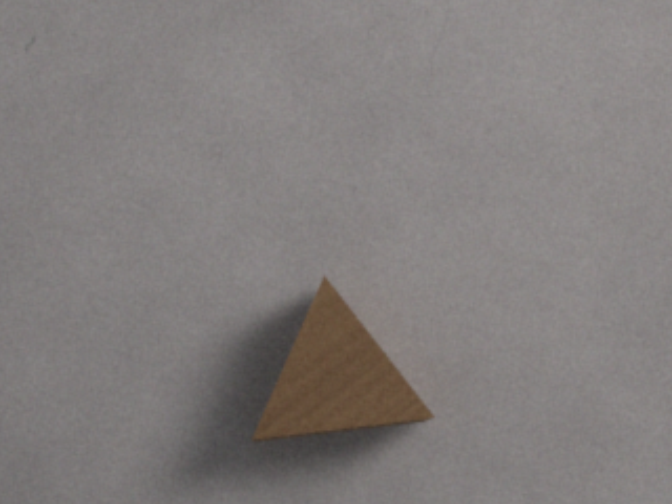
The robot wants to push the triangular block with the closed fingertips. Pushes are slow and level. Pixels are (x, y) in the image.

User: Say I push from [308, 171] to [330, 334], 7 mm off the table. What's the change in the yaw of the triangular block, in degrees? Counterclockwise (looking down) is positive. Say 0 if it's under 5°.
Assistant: 0
